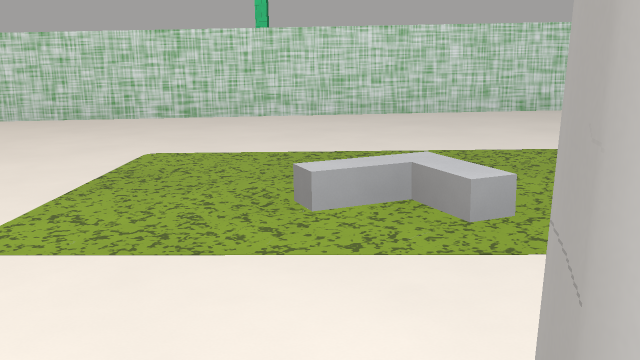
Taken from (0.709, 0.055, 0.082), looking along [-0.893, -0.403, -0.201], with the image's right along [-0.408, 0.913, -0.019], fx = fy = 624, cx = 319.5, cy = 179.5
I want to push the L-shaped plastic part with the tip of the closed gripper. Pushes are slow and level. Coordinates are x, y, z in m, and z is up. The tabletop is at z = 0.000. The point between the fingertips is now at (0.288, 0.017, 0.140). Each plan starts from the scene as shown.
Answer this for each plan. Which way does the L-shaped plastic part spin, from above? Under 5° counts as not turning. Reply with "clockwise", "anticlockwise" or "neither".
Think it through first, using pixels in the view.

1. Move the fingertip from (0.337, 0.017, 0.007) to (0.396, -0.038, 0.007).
Center of mass: (405, 182)
Path: (524, 180) to (404, 194)
Looking along the push, its line passes 0.012 m left of the center of mass.
Pushing on the left turns it clockwise.
Answer: clockwise

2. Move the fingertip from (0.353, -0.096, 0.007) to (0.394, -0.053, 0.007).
Center of mass: (405, 182)
Path: (334, 172) to (379, 191)
Looking along the push, its line passes 0.016 m right of the center of mass.
Pushing on the right turns it counterclockwise.
Answer: anticlockwise
